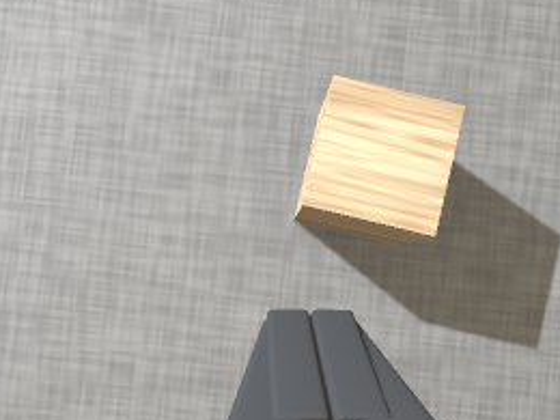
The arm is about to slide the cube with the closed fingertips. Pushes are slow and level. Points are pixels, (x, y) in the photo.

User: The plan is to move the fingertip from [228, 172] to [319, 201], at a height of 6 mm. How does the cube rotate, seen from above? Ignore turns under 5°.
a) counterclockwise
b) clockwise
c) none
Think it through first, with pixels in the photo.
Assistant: In the photo, it goes mostly right.
The center of mass is at [370, 169]. Projected to the push's height, it's at [362, 177].
The push's line passes below the center of mass.
Pushing right, below the center of mass, turns it counterclockwise.
Answer: a
